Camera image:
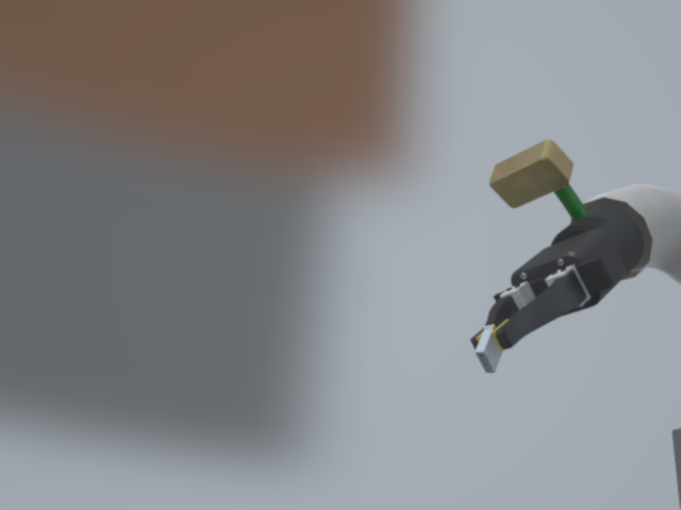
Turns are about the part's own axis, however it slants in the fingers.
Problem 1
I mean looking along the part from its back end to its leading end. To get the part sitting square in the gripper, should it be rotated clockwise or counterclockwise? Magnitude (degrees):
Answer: 14.7° clockwise
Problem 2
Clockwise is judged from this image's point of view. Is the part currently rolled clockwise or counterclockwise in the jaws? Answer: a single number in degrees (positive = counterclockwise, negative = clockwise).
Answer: -14.7
